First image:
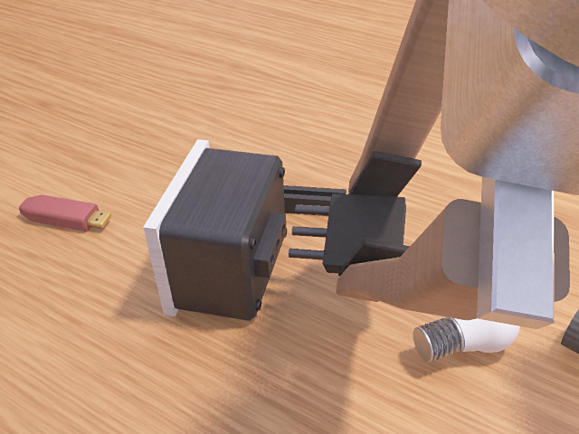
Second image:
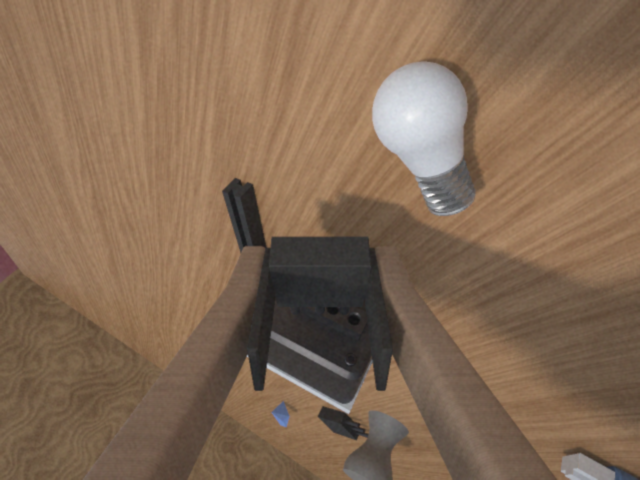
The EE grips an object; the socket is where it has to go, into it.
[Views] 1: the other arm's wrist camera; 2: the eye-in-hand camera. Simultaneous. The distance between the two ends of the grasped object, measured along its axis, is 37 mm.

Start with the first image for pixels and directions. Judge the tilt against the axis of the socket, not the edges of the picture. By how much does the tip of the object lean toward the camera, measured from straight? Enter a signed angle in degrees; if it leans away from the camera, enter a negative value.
-3°
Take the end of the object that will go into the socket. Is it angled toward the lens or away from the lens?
Away from the lens
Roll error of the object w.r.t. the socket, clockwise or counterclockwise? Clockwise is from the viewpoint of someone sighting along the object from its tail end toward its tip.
Counterclockwise
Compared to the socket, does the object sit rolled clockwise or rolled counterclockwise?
Counterclockwise
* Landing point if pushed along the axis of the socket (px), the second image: (319, 317)
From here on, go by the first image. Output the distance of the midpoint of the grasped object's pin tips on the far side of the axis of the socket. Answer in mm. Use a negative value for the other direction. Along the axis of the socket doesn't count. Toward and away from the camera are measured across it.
-1.6
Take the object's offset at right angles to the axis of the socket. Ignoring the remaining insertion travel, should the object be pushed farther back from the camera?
Yes.
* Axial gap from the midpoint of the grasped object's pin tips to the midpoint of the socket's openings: 4.8 mm
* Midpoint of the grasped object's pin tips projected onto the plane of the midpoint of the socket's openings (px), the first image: (279, 228)
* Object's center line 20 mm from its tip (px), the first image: (351, 234)
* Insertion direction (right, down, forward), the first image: [-0.97, -0.13, 0.19]
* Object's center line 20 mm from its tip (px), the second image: (319, 282)
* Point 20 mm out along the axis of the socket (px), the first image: (335, 253)
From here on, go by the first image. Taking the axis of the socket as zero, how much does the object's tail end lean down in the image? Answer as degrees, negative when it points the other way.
-4
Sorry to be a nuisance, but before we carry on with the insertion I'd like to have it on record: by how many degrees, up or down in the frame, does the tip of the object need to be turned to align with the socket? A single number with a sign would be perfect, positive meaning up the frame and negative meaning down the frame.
+4°
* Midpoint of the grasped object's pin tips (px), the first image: (292, 230)
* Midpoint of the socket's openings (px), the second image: (333, 308)
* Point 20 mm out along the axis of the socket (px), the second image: (338, 277)
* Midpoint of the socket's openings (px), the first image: (277, 245)
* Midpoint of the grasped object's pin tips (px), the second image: (319, 310)
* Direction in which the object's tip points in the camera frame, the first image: [-0.97, -0.06, 0.24]
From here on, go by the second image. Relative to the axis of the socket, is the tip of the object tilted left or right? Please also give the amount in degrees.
2° right
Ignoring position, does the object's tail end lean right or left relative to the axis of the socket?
Left
